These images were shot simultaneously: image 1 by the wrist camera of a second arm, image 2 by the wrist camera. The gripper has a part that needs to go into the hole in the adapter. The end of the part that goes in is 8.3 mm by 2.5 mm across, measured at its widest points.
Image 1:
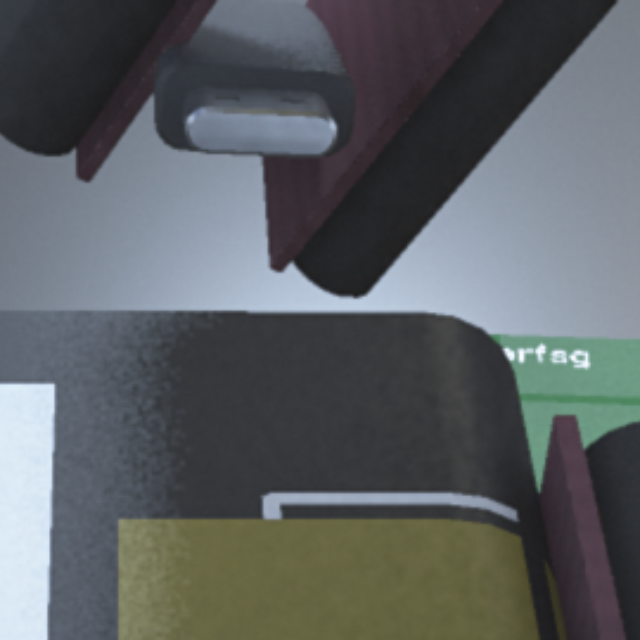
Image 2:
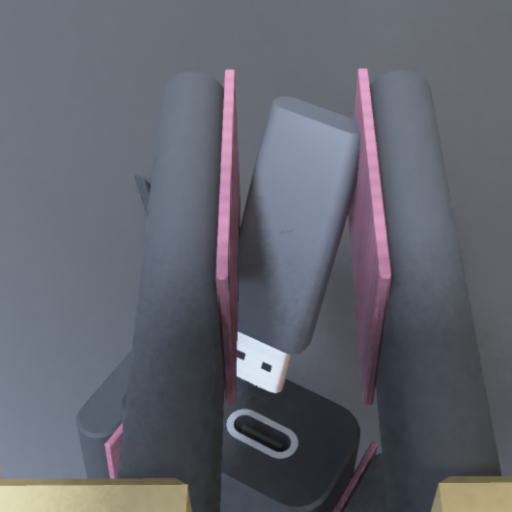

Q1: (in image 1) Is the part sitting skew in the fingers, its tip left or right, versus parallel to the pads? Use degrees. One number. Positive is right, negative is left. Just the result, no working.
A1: -13
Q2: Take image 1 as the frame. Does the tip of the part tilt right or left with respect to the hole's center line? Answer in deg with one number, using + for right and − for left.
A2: 2
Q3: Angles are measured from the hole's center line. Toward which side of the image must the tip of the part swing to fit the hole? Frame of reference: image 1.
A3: Left
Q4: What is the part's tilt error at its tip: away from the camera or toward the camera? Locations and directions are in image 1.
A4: The tip is off by 21° toward the camera.
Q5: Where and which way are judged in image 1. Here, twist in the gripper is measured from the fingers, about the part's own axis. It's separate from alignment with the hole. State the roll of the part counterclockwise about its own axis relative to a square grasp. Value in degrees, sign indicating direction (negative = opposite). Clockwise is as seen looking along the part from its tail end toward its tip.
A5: -25
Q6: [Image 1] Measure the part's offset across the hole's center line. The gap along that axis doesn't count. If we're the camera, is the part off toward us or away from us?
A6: toward us
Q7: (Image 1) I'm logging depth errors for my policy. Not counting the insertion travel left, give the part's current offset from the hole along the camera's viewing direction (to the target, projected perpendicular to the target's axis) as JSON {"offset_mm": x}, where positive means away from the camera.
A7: {"offset_mm": -5.3}
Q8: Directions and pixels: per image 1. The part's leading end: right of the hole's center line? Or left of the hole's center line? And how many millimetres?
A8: 1.6 mm right
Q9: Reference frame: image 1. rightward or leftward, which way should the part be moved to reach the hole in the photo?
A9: leftward
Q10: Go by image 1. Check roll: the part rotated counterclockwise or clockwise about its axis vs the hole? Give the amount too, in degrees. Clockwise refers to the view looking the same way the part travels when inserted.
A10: 2 degrees counterclockwise
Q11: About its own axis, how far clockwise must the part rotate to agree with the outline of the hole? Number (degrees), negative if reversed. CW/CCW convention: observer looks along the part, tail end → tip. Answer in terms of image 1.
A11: 2
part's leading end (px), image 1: [261, 133]
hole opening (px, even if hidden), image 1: [251, 449]
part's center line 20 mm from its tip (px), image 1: [245, 73]
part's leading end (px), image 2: [252, 378]
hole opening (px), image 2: [262, 433]
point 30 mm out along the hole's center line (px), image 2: [268, 295]
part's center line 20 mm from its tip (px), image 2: [288, 238]
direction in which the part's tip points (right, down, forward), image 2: [-0.22, 0.88, 0.42]
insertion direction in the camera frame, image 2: [-0.03, 0.72, 0.70]
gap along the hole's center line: 20.3 mm
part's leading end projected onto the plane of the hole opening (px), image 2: [249, 465]
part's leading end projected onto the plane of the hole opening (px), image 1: [279, 362]
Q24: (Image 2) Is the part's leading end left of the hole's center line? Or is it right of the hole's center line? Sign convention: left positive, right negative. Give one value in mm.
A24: 1.6
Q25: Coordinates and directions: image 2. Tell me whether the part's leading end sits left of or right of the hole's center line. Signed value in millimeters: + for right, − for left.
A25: -1.6
